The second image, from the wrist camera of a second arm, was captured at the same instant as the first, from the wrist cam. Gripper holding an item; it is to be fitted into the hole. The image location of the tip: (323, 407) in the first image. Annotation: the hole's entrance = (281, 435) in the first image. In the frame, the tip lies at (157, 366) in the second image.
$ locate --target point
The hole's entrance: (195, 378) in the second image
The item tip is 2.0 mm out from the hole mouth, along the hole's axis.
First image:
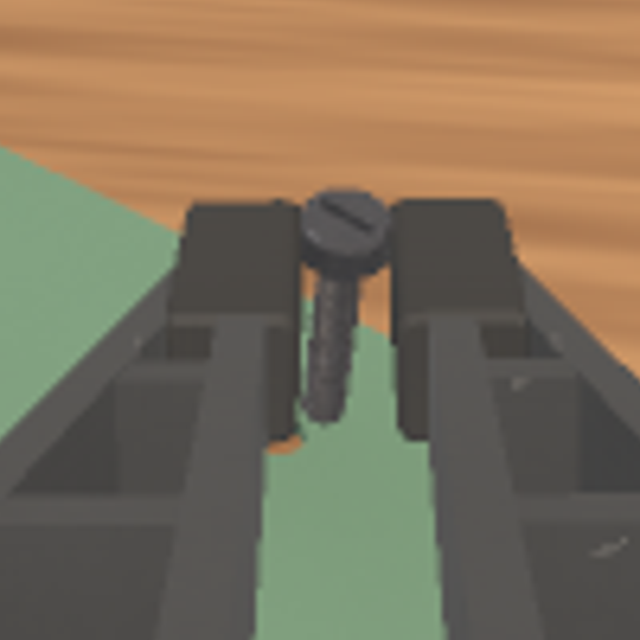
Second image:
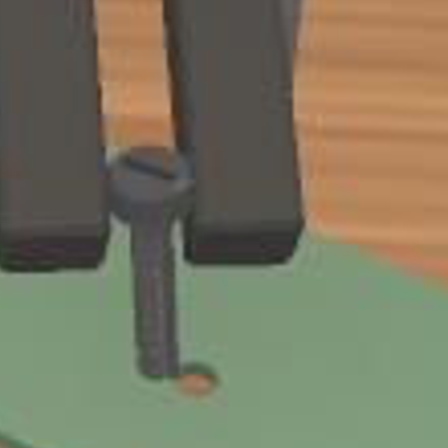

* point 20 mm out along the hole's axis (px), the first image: (273, 209)
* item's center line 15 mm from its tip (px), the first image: (343, 250)
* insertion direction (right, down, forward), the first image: [0.01, 0.81, 0.58]
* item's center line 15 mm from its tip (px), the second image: (150, 203)
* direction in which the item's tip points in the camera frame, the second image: [0.10, 0.77, 0.64]
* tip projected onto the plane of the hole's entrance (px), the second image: (155, 386)
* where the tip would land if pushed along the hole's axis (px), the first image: (323, 429)
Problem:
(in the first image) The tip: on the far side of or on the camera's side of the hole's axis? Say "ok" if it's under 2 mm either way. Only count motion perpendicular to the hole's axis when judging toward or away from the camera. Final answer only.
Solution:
ok
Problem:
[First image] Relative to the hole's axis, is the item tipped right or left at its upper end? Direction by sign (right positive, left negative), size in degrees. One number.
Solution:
+5
